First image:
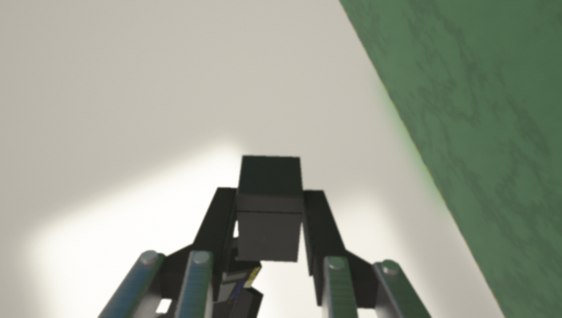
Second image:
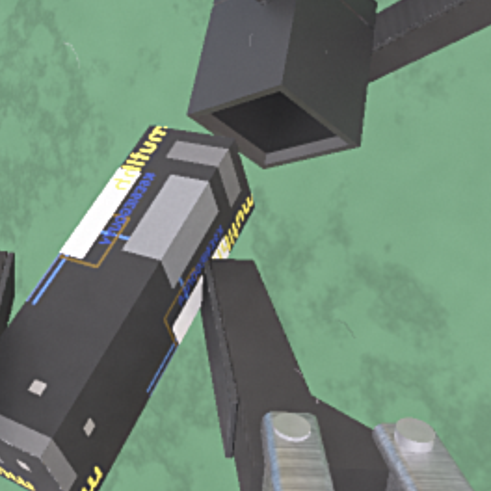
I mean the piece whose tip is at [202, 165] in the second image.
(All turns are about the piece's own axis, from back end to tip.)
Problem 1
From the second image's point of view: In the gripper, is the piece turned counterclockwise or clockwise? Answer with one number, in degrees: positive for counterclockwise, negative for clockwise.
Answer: 22

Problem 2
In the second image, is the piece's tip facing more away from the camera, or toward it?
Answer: away

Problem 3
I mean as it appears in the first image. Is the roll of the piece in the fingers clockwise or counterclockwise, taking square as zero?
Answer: clockwise

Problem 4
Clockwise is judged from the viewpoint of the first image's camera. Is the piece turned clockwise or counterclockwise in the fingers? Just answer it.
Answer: clockwise

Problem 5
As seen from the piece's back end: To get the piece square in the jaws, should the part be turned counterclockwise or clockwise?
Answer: clockwise
